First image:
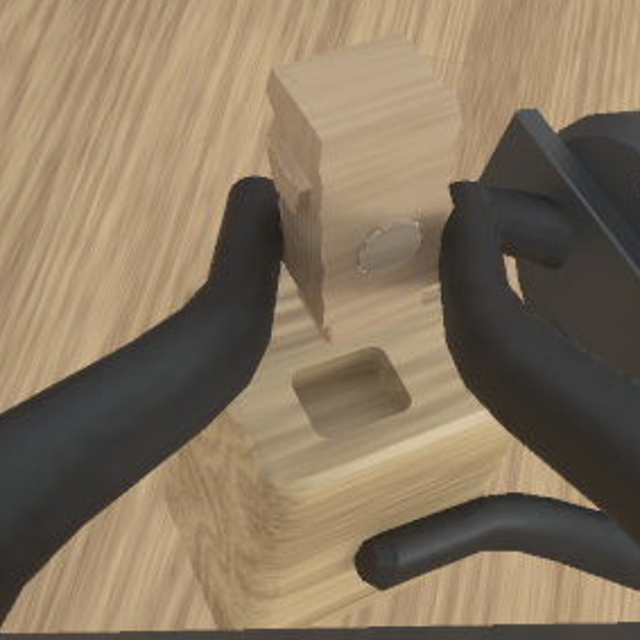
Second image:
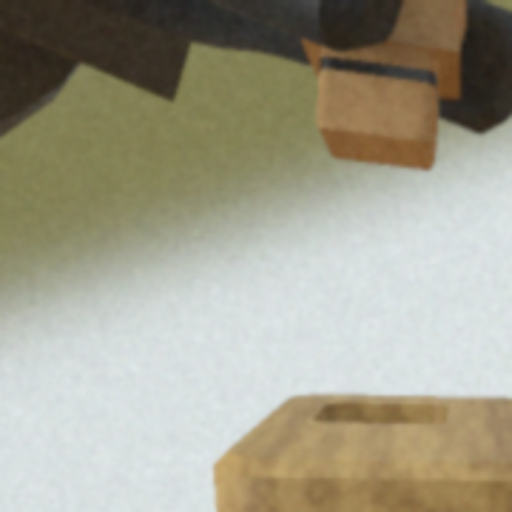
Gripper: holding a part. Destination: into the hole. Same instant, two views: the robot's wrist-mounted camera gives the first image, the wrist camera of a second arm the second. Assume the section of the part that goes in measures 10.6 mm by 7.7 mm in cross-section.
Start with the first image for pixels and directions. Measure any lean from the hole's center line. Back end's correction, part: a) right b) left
a

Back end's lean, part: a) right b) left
b

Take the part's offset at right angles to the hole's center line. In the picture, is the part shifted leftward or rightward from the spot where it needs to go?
It's shifted leftward.

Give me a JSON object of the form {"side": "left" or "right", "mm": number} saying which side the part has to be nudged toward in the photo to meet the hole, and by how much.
{"side": "right", "mm": 2}

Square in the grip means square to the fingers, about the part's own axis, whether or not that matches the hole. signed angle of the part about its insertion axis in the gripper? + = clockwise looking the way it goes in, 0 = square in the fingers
-27°

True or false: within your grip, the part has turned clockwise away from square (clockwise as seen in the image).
False

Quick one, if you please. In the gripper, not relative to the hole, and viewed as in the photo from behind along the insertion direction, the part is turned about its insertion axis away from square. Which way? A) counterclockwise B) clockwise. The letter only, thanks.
A

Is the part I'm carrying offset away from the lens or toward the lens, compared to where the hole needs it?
It's offset toward the lens.

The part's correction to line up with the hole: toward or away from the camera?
Away

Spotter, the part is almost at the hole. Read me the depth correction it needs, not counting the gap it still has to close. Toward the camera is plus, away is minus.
-2 mm
